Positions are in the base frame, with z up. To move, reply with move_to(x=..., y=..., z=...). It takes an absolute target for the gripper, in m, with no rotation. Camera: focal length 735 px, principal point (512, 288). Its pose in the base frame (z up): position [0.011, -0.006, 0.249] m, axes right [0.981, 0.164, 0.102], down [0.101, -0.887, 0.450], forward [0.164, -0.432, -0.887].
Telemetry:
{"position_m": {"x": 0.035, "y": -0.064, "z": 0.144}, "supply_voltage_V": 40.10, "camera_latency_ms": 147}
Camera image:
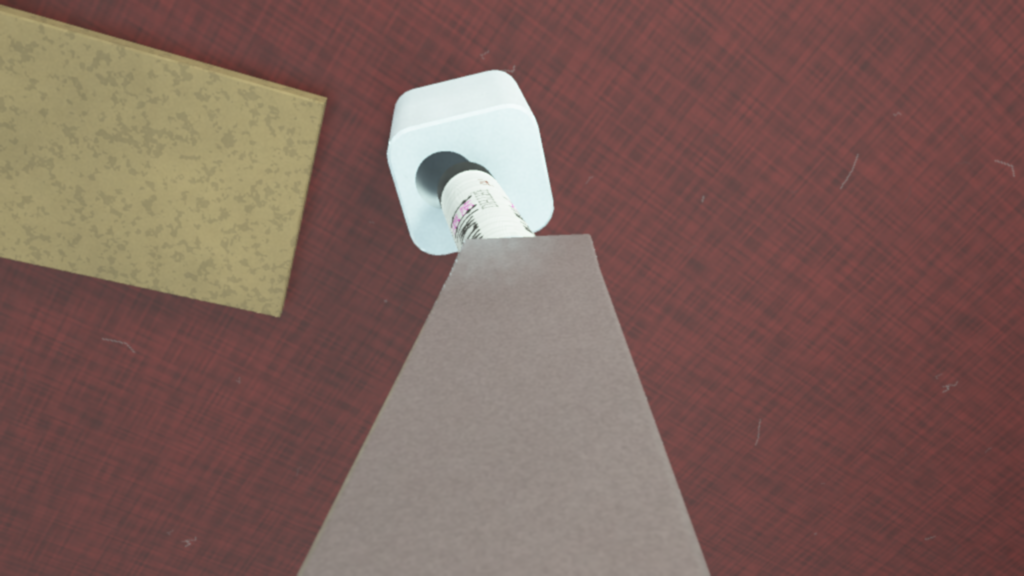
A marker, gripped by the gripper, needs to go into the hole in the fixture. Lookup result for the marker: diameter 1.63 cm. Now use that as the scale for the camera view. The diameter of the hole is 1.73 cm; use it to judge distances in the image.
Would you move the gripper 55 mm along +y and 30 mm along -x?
move_to(x=0.005, y=-0.009, z=0.144)

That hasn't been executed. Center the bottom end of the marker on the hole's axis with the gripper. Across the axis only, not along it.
move_to(x=0.030, y=-0.064, z=0.144)
